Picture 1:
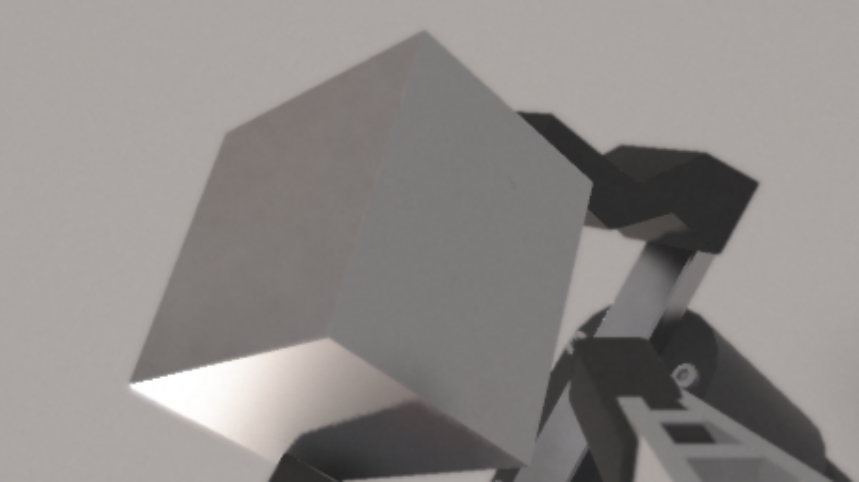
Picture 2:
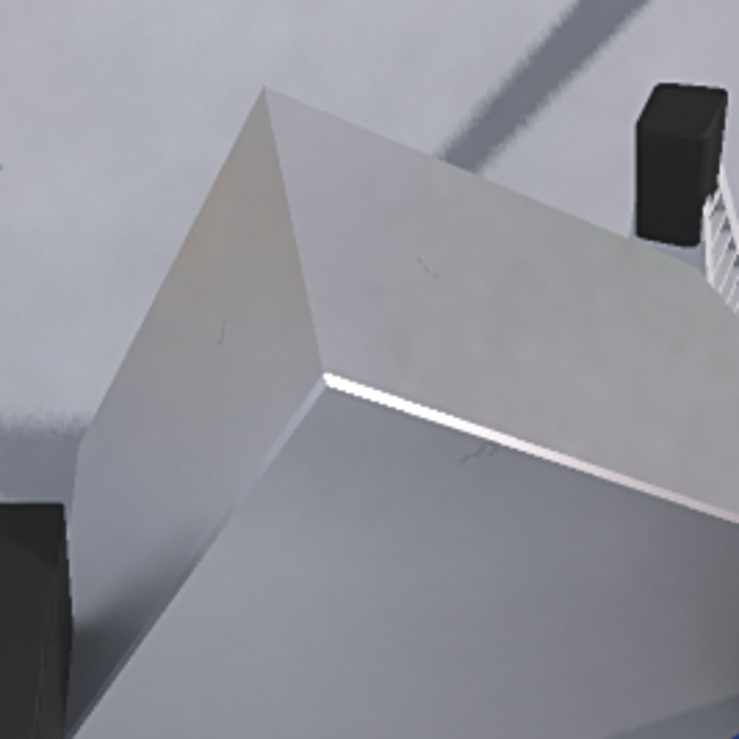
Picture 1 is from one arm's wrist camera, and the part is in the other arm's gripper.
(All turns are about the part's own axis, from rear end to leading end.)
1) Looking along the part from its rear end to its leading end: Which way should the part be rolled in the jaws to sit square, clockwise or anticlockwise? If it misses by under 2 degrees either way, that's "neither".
Anticlockwise
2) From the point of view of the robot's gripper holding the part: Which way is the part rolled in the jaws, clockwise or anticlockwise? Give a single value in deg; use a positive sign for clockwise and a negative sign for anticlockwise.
22
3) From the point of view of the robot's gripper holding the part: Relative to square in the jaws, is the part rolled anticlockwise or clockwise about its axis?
Clockwise
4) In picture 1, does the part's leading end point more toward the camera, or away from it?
Toward
